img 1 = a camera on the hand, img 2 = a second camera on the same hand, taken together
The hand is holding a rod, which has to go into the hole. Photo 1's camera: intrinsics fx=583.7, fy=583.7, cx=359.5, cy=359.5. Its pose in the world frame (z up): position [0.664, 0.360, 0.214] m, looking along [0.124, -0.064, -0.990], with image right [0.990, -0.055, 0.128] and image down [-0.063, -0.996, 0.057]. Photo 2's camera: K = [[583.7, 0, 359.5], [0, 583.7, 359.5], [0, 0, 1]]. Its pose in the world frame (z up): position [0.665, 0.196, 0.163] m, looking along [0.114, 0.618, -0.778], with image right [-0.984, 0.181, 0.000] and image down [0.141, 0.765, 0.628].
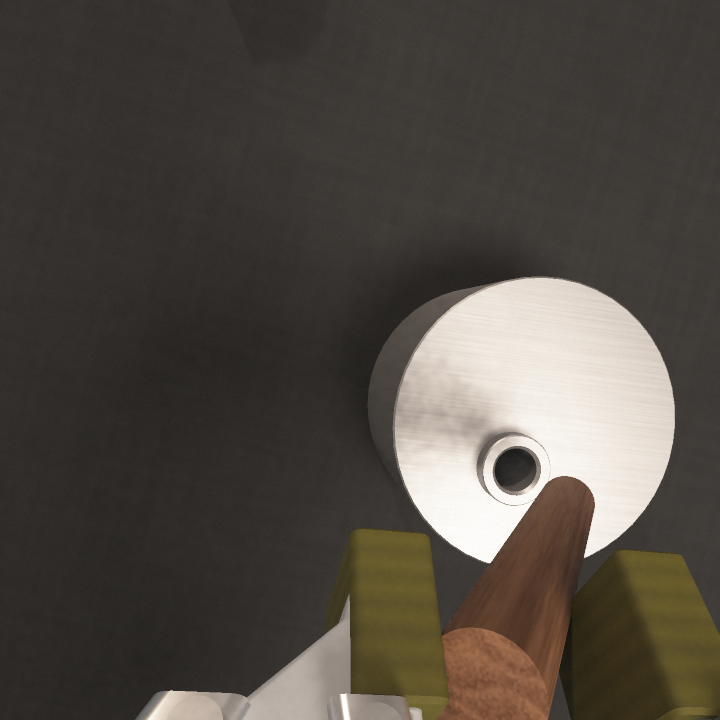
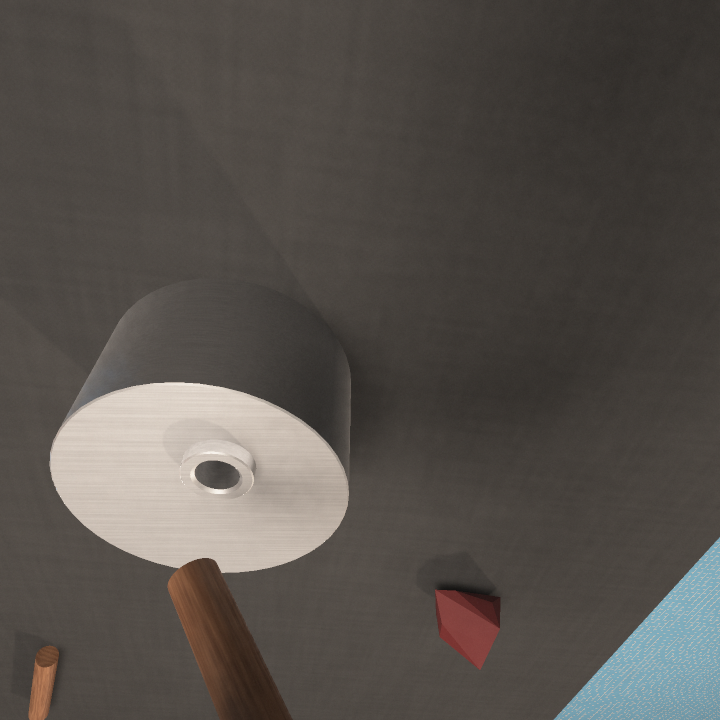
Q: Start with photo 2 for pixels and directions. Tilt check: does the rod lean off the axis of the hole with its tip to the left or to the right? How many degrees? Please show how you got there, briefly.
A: Tip at (193, 576)
30 mm back along its center line: (243, 690)
If it were straight, that would be at (159, 714)
The difference has a component of 76.0 px to the right
At about 4.99 px/mm, that's 76.0 / 4.99 = 15.2 mm
Its tail end leans asin(15.2 / 30) = 30° that way, so its tip points to the left
Answer: 30 degrees left
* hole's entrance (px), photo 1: (516, 470)
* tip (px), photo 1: (566, 502)
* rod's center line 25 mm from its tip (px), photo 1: (555, 528)
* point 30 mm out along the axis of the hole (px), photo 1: (567, 502)
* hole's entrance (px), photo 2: (216, 477)
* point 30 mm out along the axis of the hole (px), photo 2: (192, 575)
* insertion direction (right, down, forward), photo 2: [0.00, -0.63, 0.78]
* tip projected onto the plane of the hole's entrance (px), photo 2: (217, 477)
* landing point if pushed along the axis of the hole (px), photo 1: (516, 470)

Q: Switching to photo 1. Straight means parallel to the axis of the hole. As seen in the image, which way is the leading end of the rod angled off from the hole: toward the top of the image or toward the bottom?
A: bottom
